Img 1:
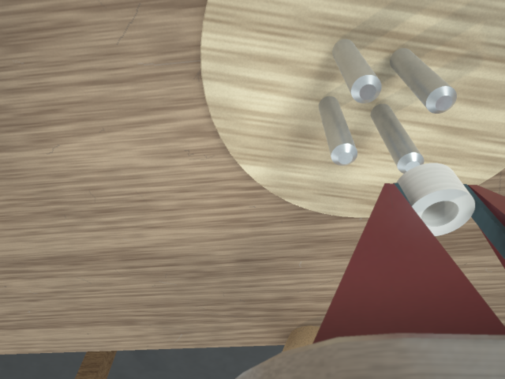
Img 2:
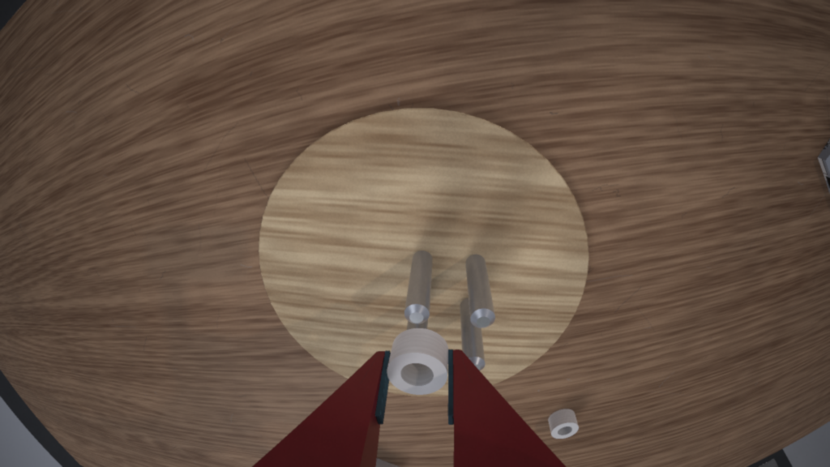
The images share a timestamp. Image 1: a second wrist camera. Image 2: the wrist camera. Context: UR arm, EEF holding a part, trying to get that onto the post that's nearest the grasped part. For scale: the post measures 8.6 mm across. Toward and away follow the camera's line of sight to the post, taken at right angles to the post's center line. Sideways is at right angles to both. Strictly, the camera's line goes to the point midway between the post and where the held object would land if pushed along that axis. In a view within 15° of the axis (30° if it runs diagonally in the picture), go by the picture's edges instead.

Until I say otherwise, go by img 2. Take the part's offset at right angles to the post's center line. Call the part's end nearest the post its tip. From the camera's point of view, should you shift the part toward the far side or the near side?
The near side
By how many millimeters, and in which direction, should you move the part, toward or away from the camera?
1.9 mm toward the camera
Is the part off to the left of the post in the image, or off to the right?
It's off to the right.
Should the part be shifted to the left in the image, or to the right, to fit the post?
It should be shifted to the left.
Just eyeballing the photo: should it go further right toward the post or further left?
It should go further left.
